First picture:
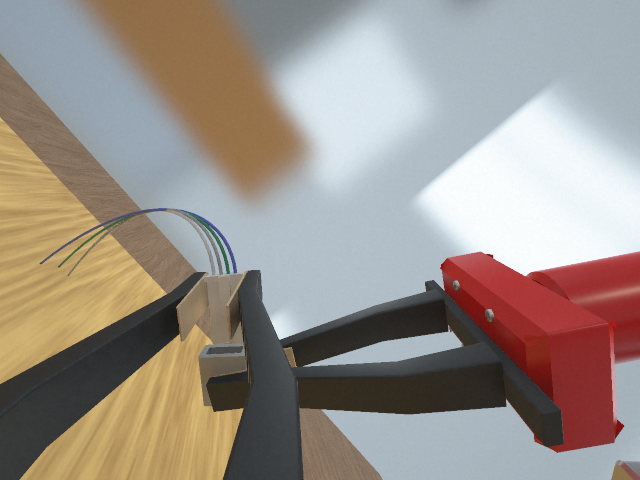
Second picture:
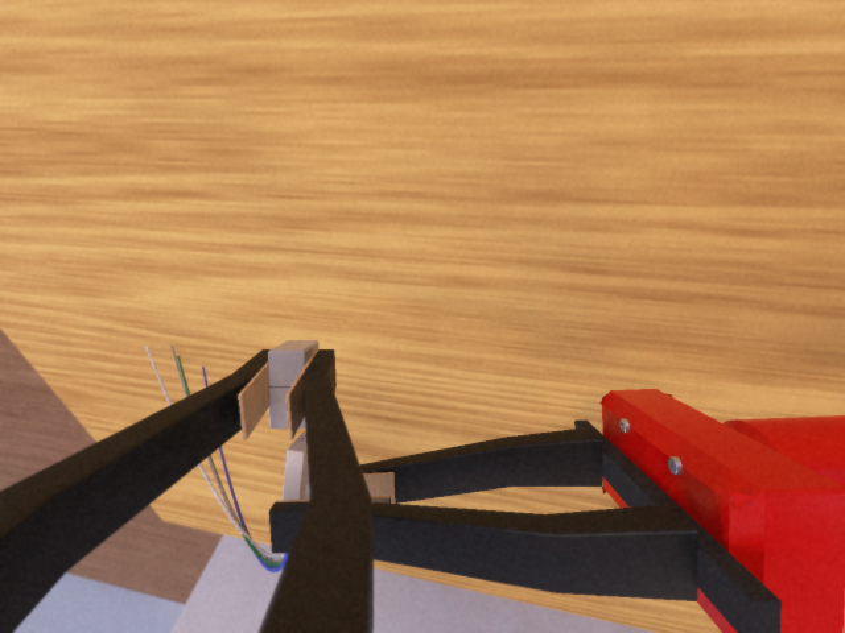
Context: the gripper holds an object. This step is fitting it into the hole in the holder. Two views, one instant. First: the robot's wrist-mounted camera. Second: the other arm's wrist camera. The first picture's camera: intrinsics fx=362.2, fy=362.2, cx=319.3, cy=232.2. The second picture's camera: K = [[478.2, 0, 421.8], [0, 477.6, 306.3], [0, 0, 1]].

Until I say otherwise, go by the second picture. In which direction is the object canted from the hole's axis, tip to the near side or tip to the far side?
near side
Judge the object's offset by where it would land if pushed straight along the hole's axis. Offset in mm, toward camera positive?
4.8 mm
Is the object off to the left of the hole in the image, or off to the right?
It's off to the right.
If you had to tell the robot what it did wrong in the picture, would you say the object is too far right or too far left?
I'd say it's too far right.
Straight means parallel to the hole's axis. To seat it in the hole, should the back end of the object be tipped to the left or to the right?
right
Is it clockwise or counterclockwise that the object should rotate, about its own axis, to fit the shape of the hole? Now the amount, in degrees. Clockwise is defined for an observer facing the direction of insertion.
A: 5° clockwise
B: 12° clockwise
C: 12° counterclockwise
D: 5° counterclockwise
A
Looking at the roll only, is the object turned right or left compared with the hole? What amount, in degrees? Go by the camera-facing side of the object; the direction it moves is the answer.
5° left
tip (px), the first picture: (231, 340)
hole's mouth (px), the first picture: (225, 350)
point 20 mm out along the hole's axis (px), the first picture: (220, 307)
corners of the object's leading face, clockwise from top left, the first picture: (215, 340), (249, 336), (248, 340), (212, 344)
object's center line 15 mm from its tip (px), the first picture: (228, 306)
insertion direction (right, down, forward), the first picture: [0.04, 0.98, 0.20]
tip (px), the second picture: (303, 440)
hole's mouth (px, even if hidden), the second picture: (296, 417)
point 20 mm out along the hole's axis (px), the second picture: (297, 477)
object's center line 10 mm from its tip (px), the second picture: (300, 470)
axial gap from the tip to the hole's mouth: 6.1 mm
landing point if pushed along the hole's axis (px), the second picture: (303, 422)
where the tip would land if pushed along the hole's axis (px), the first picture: (232, 353)
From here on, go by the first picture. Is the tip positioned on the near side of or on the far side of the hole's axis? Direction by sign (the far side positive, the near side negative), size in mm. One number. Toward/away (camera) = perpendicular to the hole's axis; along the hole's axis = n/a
-4.2
